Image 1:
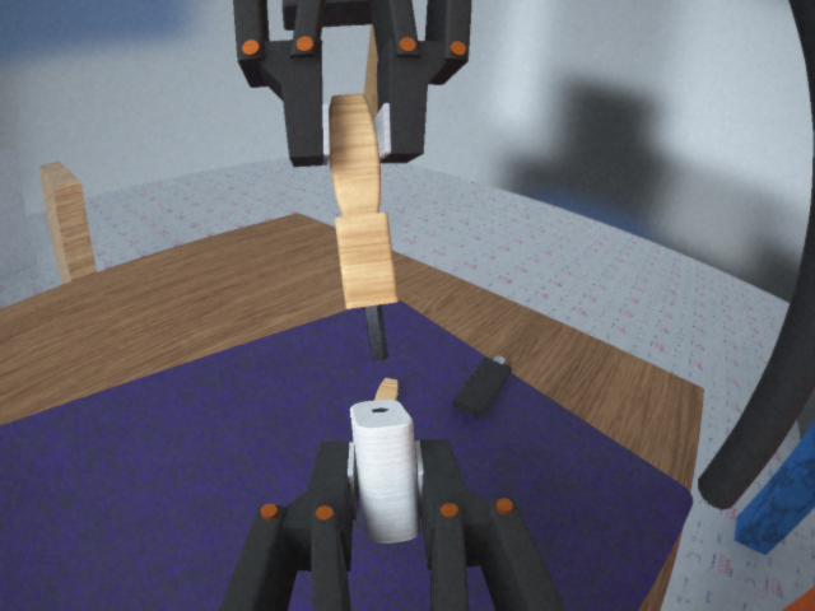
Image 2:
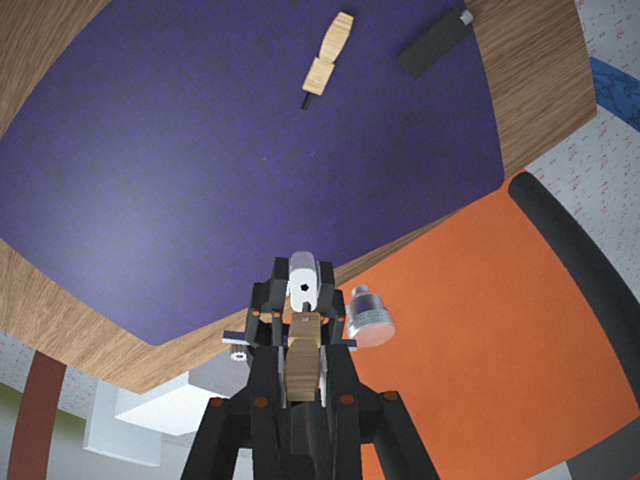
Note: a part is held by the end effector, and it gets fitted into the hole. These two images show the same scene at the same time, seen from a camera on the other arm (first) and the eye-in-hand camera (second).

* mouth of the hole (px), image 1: (380, 410)
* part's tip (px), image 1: (379, 359)
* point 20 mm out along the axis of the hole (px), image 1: (374, 348)
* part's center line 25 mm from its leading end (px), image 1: (368, 276)
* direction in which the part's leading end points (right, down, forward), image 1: [0.13, 0.99, 0.06]
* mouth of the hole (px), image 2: (304, 287)
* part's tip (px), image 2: (306, 304)
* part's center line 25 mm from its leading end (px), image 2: (305, 325)
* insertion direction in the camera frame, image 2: [-0.07, -0.24, 0.97]
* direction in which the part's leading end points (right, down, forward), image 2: [-0.01, -0.25, 0.97]
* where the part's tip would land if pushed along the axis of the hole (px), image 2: (305, 293)
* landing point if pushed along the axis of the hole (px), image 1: (384, 413)

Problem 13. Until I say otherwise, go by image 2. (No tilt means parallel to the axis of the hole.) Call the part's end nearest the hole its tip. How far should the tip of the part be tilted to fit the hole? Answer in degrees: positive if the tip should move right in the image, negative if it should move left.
-3°

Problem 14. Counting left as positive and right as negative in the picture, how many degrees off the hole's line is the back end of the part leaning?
3°

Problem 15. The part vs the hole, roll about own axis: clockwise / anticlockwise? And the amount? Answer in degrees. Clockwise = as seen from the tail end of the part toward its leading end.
Hard to tell from this view: somewhere between 13° clockwise and 18° anticlockwise. A closer look or another angle would help.

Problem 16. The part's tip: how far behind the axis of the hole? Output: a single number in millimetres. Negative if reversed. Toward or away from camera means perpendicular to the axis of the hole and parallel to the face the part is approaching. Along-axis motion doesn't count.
+4.1

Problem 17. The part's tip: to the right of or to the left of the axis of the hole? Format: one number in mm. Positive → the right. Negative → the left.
+0.5
